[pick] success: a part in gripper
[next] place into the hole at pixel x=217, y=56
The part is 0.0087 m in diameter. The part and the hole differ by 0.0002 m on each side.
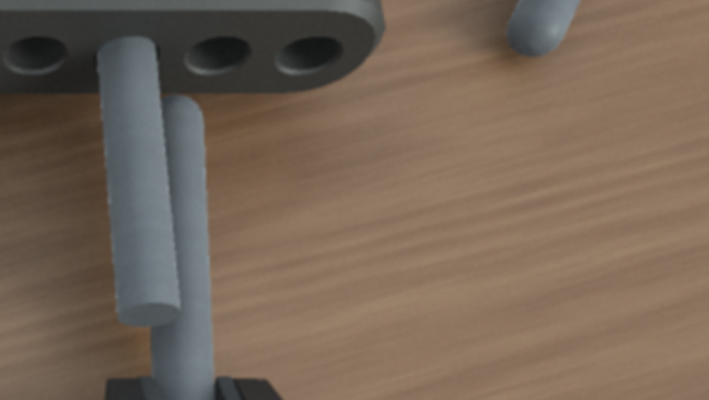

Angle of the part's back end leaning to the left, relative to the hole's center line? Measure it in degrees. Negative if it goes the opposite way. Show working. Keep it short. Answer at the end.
Tip at x=173, y=99
30 mm back along its center line: x=179, y=277
If it were straight, that would be at x=191, y=275
The difference has a component of 12.2 px to the left
At about 7.05 px/mm, that's 12.2 / 7.05 = 1.7 mm
Its back end leans asin(1.7 / 30) = 3° that way, so its tip points to the right
=> 3
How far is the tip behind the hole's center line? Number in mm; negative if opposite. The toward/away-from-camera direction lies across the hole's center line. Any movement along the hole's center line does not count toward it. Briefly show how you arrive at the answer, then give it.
Tip at x=173, y=99, hole at x=217, y=56
Gap along the axis ≈ 4.0 mm
Pushed straight in, it lands at x=171, y=77
Its miss has a component of 13.5 px away from the viewer
Scale that way ≈ 3.62 px/mm
Offset = 13.5 / 3.62 = 3.7 mm
=> 3.7
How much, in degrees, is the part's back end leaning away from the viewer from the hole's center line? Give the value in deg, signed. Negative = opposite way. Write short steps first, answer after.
If it were straight, the part would be seen about 58° from end-on
It's seen about 59° from end-on
Its back end leans 59 - 58 = 1° away from the viewer, so its tip points toward the viewer
=> 1
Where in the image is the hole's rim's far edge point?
x=218, y=72
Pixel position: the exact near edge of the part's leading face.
x=172, y=92
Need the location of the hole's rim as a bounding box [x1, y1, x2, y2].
[187, 38, 248, 72]
